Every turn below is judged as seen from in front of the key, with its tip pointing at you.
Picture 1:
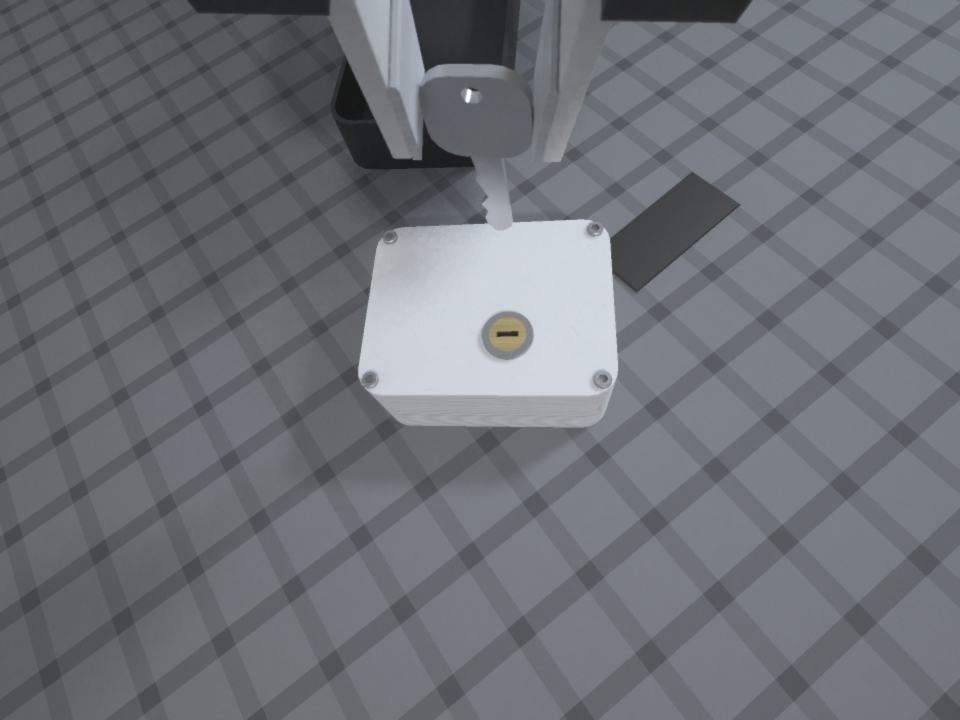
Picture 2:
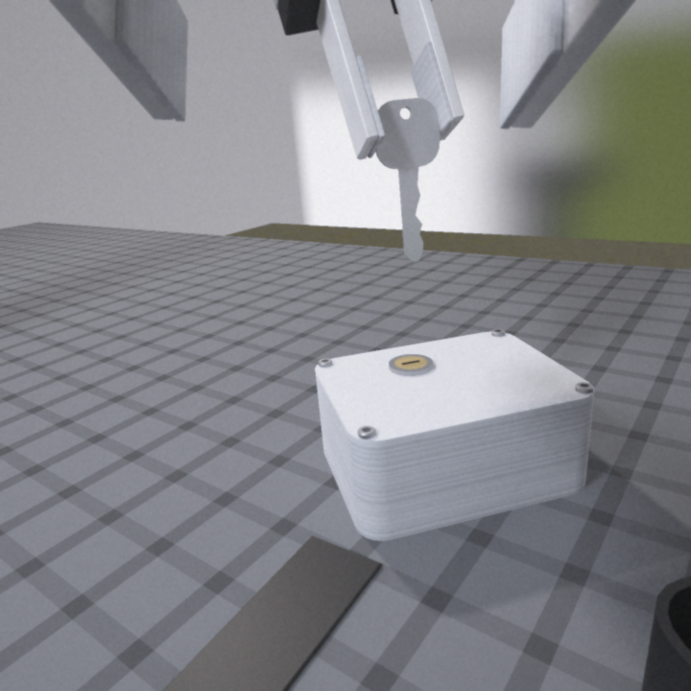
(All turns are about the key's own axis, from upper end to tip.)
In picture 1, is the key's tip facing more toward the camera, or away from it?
Away
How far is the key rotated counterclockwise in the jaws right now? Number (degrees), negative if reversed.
+8
